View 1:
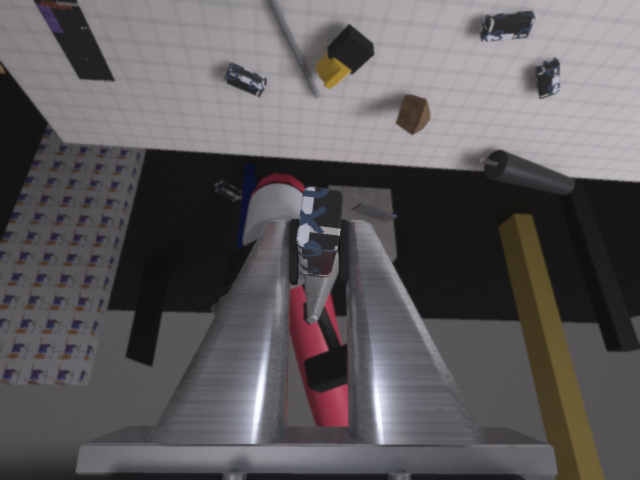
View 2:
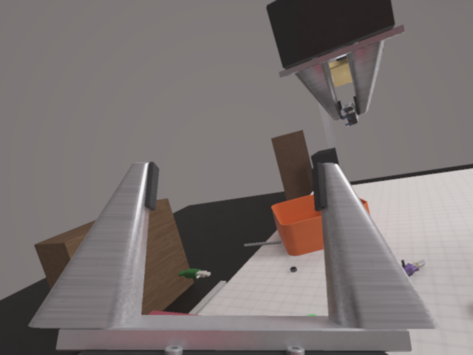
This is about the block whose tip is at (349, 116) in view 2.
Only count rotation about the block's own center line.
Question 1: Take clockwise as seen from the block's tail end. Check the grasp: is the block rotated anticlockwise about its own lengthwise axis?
No

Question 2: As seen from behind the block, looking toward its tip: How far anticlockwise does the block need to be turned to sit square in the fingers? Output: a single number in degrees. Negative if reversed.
6

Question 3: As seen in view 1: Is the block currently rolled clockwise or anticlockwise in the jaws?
Clockwise
